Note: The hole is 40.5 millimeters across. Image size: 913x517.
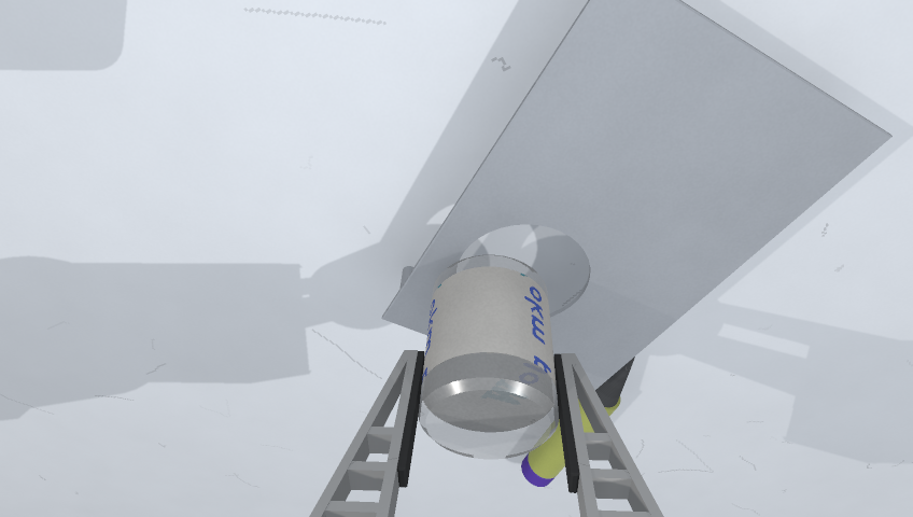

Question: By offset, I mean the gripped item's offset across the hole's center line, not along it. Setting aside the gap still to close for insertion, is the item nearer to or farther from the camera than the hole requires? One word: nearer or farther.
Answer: farther
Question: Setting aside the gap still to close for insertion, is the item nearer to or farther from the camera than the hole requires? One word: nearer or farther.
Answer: farther
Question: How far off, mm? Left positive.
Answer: 10 mm
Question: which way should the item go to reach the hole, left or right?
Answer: right
